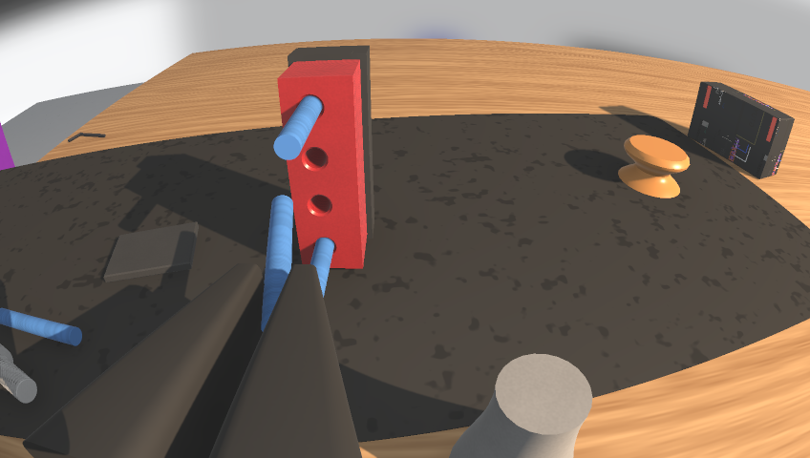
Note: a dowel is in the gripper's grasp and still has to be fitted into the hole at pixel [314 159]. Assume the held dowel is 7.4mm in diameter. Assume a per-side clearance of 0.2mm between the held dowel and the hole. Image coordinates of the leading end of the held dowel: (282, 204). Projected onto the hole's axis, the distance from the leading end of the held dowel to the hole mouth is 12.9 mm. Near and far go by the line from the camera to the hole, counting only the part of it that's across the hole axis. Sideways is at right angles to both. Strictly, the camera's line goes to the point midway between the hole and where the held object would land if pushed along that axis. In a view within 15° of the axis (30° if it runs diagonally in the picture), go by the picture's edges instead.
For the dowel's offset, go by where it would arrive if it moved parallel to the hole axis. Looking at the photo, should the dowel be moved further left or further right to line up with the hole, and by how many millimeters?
Further right, 4.1 mm
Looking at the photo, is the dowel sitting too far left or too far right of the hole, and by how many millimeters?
Too far left, 4.1 mm
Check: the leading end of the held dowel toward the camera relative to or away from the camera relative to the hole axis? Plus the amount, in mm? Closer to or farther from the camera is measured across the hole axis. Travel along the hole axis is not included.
away, 14.0 mm
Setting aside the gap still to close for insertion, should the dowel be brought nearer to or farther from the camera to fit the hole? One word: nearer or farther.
nearer
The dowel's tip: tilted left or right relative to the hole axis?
left
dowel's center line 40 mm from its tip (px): (277, 287)
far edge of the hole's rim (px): (310, 168)
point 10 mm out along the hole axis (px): (309, 172)
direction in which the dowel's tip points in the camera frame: [-0.18, -0.60, 0.78]
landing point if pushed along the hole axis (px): (290, 185)
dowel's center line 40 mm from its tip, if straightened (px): (249, 282)
